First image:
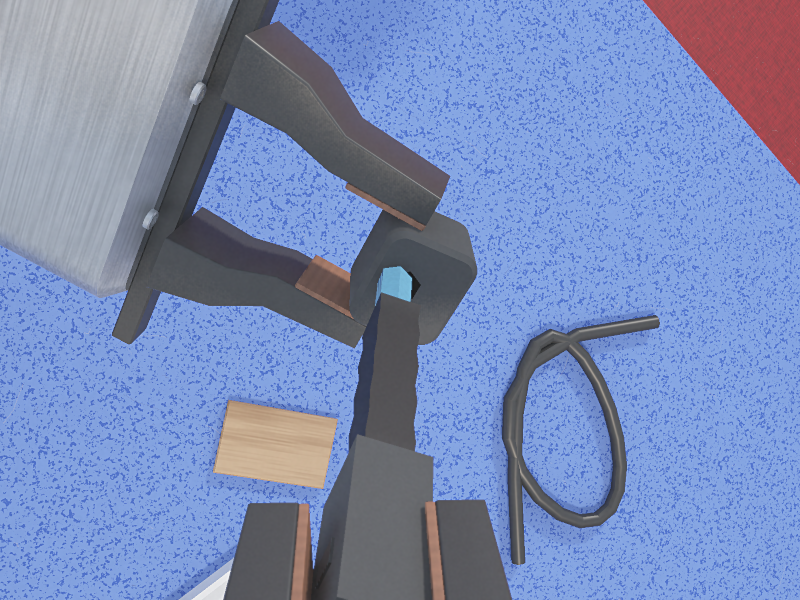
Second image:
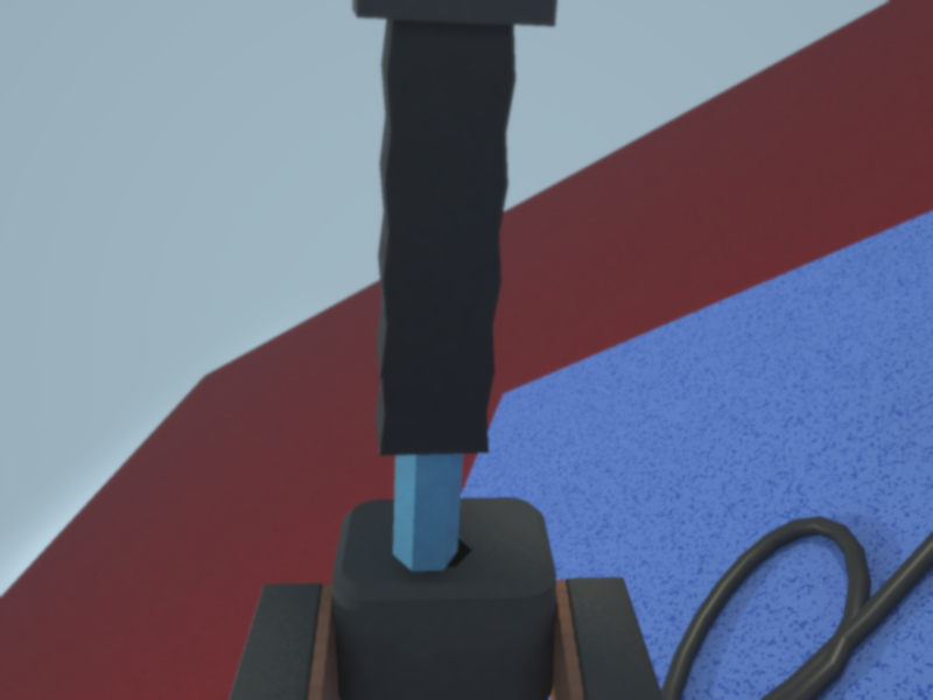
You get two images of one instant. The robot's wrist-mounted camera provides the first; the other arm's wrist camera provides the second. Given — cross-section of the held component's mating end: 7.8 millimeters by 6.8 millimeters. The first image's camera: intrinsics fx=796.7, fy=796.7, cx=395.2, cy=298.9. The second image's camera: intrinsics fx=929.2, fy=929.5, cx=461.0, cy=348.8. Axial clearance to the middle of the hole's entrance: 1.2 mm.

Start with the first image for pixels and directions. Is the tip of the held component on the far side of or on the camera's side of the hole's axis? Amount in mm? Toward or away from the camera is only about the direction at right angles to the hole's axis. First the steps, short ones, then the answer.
The first image: leading end at [394, 279], hole at [402, 286]
The second image: leading end at [425, 554], hole at [438, 550]
Let g be the gap along the axis, d the offset away from the first image's camera, and s the offset to the right in the first image
s ≈ -1.6 mm
In the first image it looks -1.7 mm out along the axis: 0.53 g + 0.85 d + 0.01 s = -1.7
In the second image it looks -0.4 mm out along the axis: 0.85 g + 0.26 d + 0.45 s = -0.4
Solving: g = 1.2 mm, d = -2.7 mm
Final answer: 2.7 mm to the camera's side
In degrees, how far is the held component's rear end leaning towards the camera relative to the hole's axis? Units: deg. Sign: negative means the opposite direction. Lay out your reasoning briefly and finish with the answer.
If it were straight, the held component would be seen about 31° from end-on
It's seen about 33° from end-on
Its rear end leans 33 - 31 = 2° away from the camera, so its leading end points towards the camera
Final answer: -2
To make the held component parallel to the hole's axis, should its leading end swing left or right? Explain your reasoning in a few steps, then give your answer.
Leading end at [394, 279]
50 mm back along its center line: [381, 432]
If it were straight, that would be at [405, 428]
The difference has a component of 24.3 px left
At about 5.72 px/mm, that's 24.3 / 5.72 = 4.2 mm
Its rear end leans asin(4.2 / 50) = 5° that way, so its leading end points right
Final answer: Left
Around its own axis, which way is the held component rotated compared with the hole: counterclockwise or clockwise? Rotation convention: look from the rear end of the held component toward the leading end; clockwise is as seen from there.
Counterclockwise
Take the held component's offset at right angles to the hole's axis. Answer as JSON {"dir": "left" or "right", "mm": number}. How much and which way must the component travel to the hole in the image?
{"dir": "right", "mm": 1.6}
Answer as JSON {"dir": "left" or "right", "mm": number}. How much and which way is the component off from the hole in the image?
{"dir": "left", "mm": 1.6}
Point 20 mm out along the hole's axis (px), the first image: [406, 336]
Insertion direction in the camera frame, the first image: [-0.04, -0.54, 0.84]
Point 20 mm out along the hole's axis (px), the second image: [435, 402]
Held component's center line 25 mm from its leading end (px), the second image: [433, 367]
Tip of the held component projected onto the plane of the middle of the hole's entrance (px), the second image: [425, 563]
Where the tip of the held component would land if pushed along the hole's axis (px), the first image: [394, 276]
